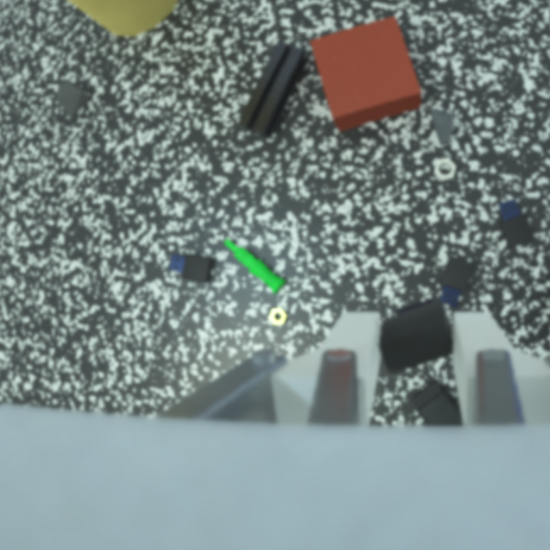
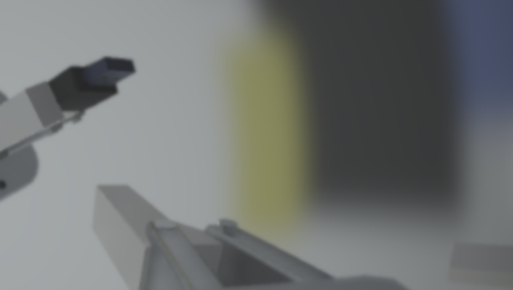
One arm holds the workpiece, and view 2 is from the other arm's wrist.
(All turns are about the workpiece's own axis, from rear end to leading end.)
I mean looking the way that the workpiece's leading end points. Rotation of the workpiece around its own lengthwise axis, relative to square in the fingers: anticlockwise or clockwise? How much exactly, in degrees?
anticlockwise, 20°

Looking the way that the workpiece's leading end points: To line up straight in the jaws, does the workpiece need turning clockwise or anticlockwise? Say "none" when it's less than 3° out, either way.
clockwise
